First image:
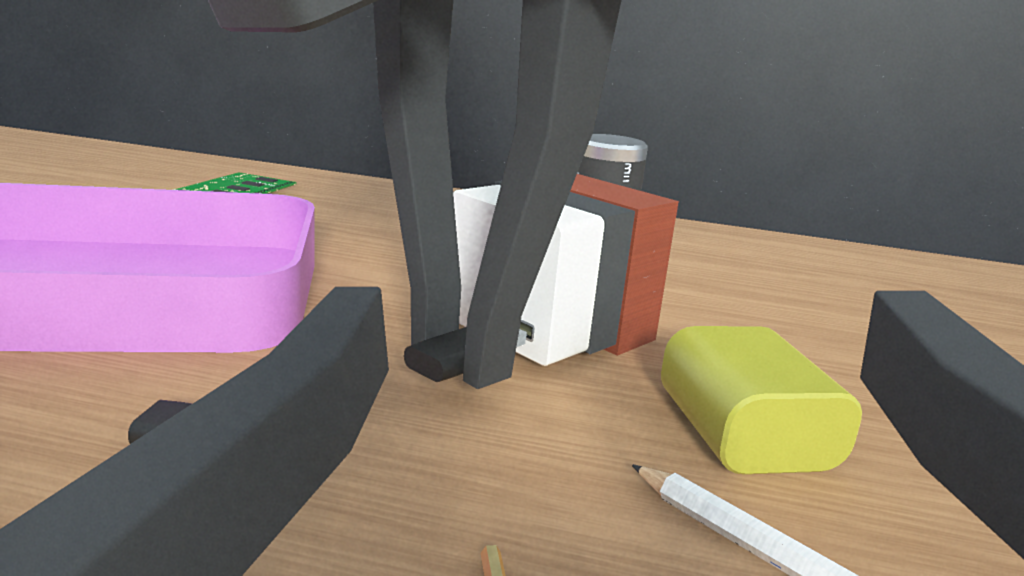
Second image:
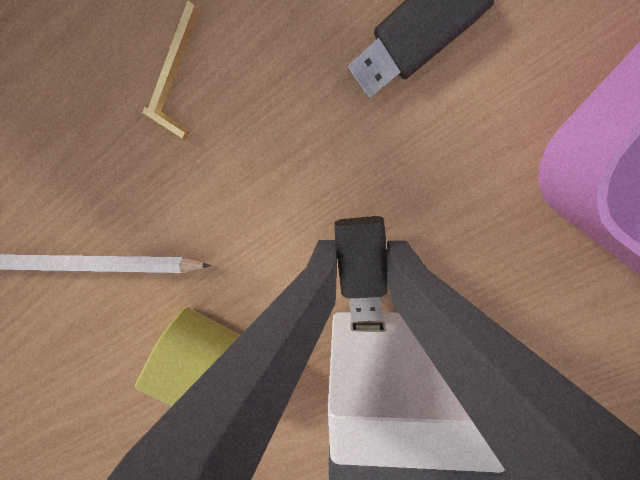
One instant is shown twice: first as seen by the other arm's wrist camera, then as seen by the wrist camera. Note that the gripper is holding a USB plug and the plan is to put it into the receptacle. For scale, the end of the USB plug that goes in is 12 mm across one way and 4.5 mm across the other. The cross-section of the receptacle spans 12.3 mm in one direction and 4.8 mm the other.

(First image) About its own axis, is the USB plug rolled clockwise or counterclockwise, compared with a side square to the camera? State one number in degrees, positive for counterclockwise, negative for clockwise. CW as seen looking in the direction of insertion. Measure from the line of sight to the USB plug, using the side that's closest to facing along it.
-34
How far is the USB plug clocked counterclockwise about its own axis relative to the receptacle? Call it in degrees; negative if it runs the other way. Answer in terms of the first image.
0
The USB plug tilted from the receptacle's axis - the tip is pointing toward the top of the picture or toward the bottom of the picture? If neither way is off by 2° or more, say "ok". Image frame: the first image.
ok
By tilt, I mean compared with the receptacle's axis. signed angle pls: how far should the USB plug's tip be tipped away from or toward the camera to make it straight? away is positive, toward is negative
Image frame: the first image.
-4°
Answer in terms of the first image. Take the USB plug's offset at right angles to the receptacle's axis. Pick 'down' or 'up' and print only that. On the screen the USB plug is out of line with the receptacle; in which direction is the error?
down
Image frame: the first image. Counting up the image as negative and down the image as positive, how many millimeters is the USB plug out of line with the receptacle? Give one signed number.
+1 mm
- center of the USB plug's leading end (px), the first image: (512, 332)
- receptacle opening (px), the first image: (519, 327)
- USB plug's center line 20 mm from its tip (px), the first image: (472, 346)
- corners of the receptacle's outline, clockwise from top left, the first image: (507, 315), (533, 327), (531, 340), (506, 327)
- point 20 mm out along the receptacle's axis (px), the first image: (476, 341)
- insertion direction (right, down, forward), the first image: [0.70, -0.19, 0.68]
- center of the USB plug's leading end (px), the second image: (366, 317)
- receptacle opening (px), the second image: (368, 326)
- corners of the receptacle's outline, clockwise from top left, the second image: (352, 322), (382, 322), (384, 330), (352, 330)
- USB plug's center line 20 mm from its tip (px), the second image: (362, 274)
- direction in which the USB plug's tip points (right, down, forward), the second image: [0.12, 0.91, 0.40]
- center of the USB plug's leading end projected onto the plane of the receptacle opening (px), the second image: (365, 325)
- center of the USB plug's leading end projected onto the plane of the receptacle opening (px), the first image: (520, 329)
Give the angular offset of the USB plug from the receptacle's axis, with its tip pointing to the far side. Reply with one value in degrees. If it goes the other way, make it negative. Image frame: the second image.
2
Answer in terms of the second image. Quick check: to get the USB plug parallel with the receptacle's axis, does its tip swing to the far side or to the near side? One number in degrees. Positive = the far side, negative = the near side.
-2
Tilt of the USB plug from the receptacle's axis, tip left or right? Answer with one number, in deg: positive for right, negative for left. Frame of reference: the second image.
4
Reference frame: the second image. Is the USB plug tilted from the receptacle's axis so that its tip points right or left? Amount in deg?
4° right
